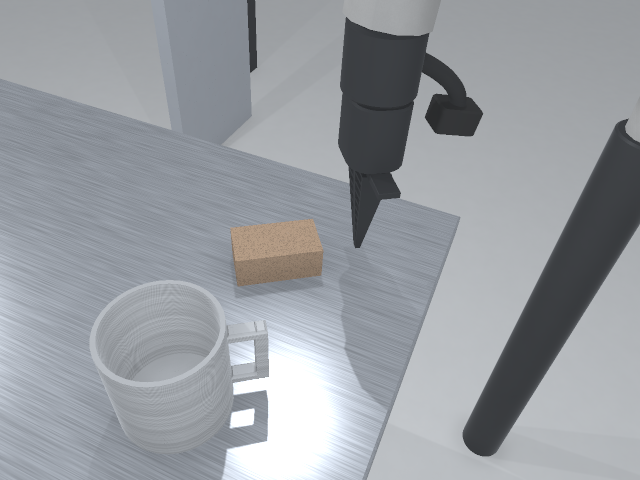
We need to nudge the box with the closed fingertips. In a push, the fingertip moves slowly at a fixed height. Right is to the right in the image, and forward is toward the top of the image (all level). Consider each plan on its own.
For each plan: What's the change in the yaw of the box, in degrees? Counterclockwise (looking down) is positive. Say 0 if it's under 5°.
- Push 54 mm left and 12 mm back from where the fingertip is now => 0
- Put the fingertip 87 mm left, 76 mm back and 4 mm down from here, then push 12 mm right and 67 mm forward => 0
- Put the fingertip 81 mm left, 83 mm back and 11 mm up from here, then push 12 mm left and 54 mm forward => -20
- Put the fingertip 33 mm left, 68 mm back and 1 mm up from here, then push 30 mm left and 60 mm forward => 36
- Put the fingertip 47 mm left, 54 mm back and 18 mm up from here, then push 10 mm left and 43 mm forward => 30
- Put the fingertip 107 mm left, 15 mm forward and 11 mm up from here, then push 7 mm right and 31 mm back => 21
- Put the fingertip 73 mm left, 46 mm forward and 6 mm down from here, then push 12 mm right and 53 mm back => -24
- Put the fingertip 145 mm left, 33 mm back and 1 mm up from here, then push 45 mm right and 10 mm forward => 0
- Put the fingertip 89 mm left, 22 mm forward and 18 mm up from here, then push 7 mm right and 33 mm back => 0
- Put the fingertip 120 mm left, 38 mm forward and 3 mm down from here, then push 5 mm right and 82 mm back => 44
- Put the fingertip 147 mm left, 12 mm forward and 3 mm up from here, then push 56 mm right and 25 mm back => 19
